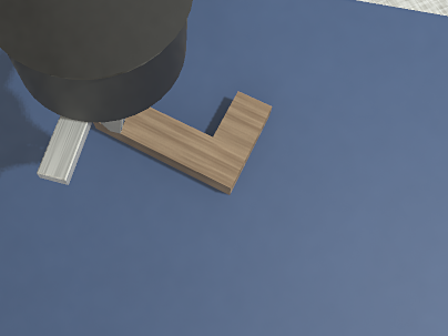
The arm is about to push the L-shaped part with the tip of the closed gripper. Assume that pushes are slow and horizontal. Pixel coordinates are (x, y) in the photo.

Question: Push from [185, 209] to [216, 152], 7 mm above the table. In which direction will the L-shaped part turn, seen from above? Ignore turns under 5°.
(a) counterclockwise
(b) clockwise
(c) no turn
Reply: a
